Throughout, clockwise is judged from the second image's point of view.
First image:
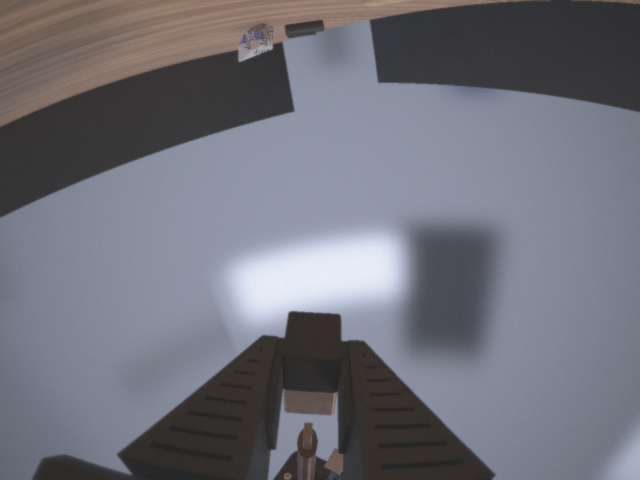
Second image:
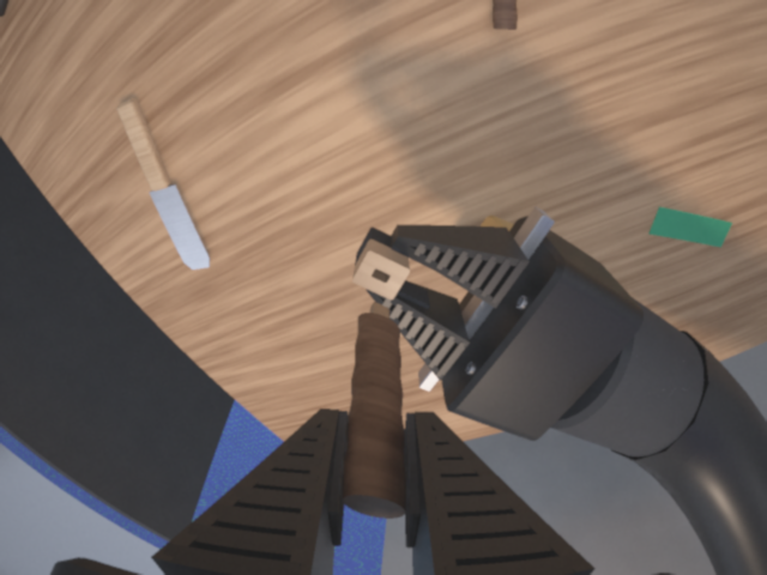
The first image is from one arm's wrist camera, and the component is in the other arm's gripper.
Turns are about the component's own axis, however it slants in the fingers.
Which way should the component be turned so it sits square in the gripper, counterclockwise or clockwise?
counterclockwise
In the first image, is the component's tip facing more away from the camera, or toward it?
toward
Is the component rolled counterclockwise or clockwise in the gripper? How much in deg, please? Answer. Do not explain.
26° clockwise
